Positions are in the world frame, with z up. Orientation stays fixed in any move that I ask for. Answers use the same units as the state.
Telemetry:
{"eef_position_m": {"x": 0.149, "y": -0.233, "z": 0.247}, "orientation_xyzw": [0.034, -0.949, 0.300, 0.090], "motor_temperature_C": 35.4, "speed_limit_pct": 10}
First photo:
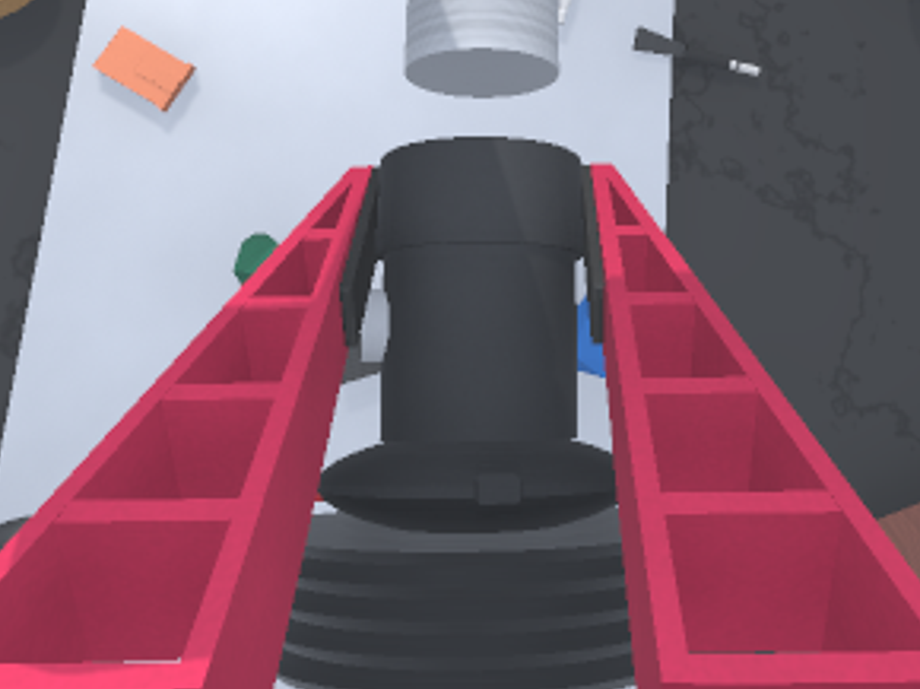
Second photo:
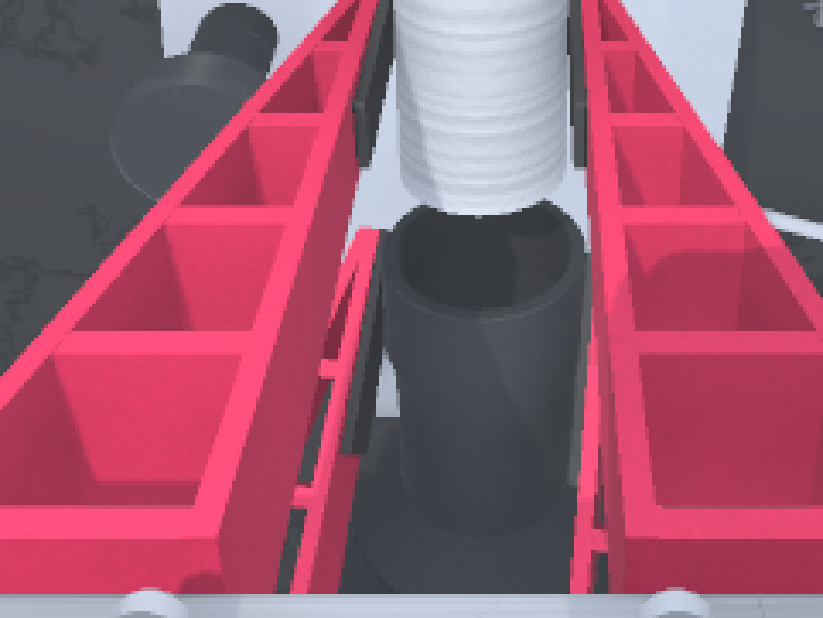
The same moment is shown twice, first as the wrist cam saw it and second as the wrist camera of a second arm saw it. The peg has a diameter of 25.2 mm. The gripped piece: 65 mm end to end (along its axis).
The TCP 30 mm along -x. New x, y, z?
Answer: {"x": 0.119, "y": -0.233, "z": 0.247}
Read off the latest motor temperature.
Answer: 35.4 C
